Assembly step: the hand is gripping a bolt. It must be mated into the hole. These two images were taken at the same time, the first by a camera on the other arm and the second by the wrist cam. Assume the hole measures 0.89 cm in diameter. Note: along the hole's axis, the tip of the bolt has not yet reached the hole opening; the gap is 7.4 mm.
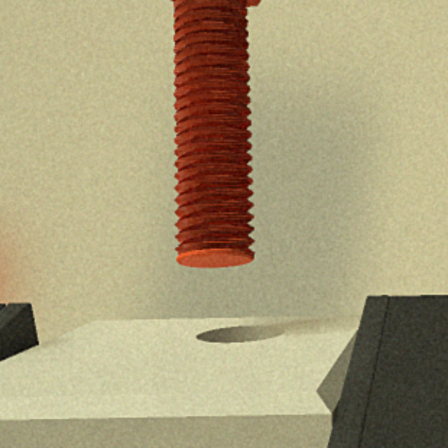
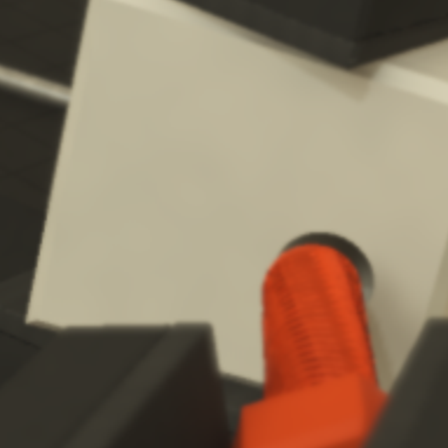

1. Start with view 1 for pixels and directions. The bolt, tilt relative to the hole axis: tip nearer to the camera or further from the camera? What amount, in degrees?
Nearer, 16 degrees
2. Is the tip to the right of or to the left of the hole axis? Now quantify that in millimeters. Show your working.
Tip at (215, 261), hole at (241, 333)
Gap along the axis ≈ 7.4 mm
Pushed straight in, it lands at (218, 333)
Its miss has a component of 22.8 px to the left
Scale that way ≈ 10.17 px/mm
Offset = 22.8 / 10.17 = 2.2 mm
=> Left, 2.2 mm
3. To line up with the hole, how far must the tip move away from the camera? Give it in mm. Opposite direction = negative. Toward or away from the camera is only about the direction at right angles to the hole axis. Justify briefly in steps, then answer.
View 1: tip at (215, 261), hole at (241, 333)
View 2: tip at (311, 287), hole at (324, 278)
Let g be the gap along the axis, d the offset away from view 1's camera, and s the offset to the right in view 1
s ≈ -2.2 mm
In view 1 it looks 7.4 mm out along the axis: 0.98 g + 0.19 d = 7.4
In view 2 it looks -0.5 mm across the axis (right is positive): 0.84 d + 0.54 s = -0.5
Solving: g = 7.4 mm, d = 0.8 mm
=> -0.8
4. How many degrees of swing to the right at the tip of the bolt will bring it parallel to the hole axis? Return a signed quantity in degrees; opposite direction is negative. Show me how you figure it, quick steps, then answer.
Tip at (215, 261)
20 mm back along its center line: (212, 76)
If it were straight, that would be at (208, 63)
The difference has a component of 2.9 px to the right
At about 10.04 px/mm, that's 2.9 / 10.04 = 0.3 mm
Its rear end leans asin(0.3 / 20) = 1° that way, so its tip points to the left
=> 1
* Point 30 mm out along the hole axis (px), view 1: (230, 36)
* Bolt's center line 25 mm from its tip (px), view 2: (326, 428)
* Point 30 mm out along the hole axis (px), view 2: (216, 439)
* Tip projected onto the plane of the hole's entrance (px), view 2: (332, 255)
